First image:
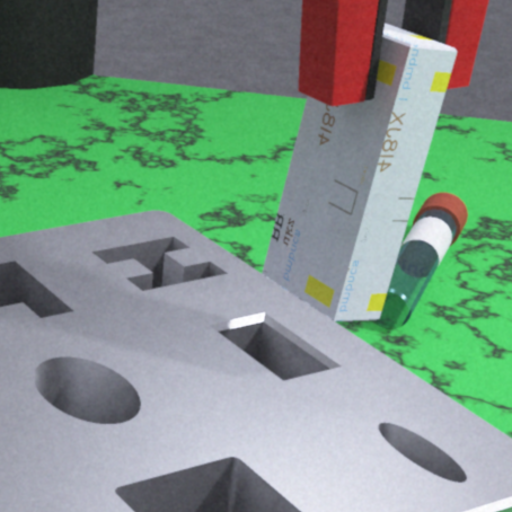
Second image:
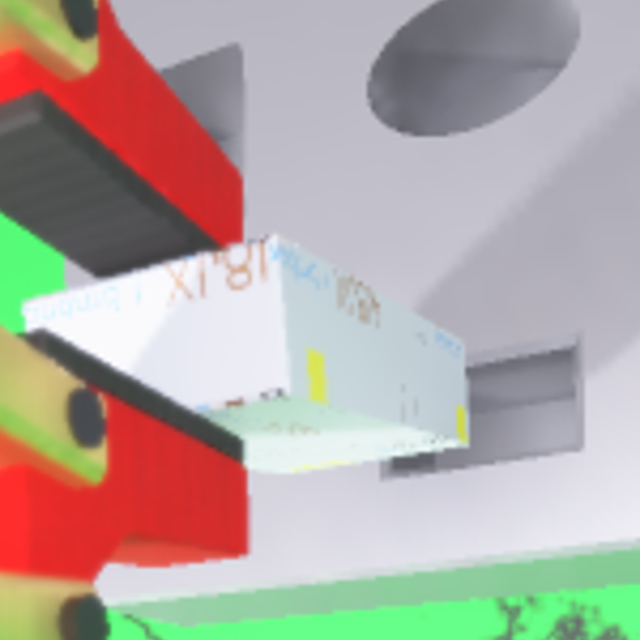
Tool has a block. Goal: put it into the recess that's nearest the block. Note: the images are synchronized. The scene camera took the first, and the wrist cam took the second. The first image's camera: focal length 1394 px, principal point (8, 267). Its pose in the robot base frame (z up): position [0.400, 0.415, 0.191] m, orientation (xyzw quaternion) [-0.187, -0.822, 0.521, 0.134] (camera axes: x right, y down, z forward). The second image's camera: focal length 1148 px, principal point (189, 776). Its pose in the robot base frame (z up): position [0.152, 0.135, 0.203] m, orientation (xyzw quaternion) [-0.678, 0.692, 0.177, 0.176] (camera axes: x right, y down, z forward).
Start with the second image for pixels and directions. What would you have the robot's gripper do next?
Swing the block's rear end 10 degrees toward the top of the picture, pivoting on its leading end. Shift the block 10.1 mm to the right and 3.3 mm toward the top of the picture. Then guide it straight in.
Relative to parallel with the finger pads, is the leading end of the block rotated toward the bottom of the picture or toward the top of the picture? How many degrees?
Up, 10 degrees
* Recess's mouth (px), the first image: (273, 345)
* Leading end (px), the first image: (318, 297)
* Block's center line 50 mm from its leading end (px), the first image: (375, 88)
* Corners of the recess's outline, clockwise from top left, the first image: (217, 326), (263, 316), (333, 364), (284, 376)
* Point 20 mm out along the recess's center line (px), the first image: (282, 270)
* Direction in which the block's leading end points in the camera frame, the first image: [-0.18, 0.92, 0.34]
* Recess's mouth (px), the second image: (476, 409)
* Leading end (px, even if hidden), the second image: (371, 410)
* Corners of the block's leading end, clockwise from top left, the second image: (282, 382), (461, 346), (467, 441), (290, 469)
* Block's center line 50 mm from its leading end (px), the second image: (209, 363)
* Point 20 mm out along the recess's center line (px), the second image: (436, 368)
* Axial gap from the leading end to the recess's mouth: 16.9 mm
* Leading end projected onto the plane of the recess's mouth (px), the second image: (410, 441)
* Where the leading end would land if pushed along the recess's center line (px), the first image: (310, 361)
